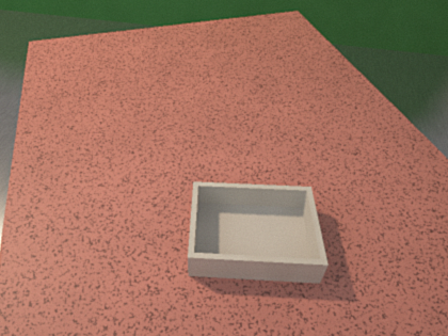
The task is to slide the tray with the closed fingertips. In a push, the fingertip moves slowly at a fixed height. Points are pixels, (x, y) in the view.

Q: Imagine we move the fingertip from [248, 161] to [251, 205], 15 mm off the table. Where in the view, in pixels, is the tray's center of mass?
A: [252, 232]

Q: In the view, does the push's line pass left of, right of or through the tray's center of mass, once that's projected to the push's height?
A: Through it

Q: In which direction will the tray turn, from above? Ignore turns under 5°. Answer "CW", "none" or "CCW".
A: none
